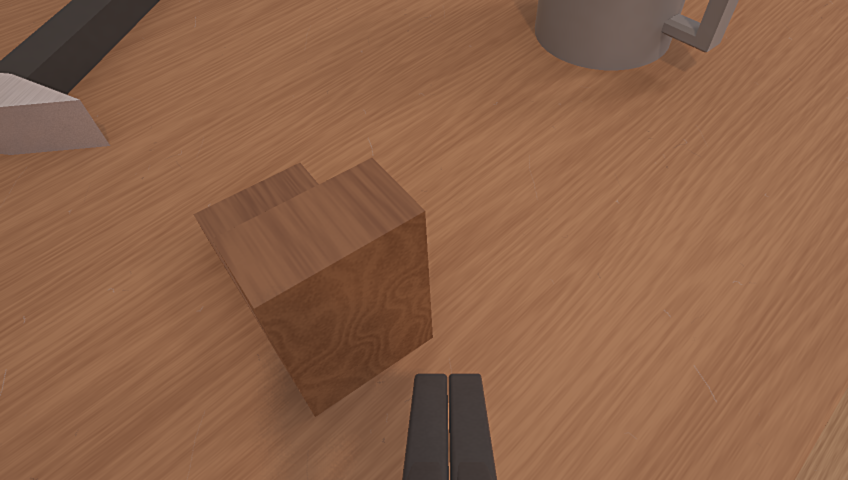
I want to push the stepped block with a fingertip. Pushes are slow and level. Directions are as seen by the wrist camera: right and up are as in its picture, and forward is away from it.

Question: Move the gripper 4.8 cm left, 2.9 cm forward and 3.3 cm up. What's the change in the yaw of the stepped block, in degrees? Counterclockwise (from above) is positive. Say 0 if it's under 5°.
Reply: -19

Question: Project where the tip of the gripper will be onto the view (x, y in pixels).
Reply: (273, 245)

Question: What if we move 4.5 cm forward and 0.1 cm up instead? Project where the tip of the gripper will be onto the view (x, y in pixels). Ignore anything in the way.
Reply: (441, 346)

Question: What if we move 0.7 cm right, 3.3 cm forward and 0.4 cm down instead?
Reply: (466, 372)

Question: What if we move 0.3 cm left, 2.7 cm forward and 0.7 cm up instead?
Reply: (433, 338)

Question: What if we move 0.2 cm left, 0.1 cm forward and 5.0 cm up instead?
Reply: (439, 175)

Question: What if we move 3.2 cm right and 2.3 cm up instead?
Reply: (587, 293)

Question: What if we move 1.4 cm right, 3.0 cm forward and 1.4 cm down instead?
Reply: (493, 409)

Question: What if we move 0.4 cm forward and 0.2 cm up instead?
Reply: (447, 379)
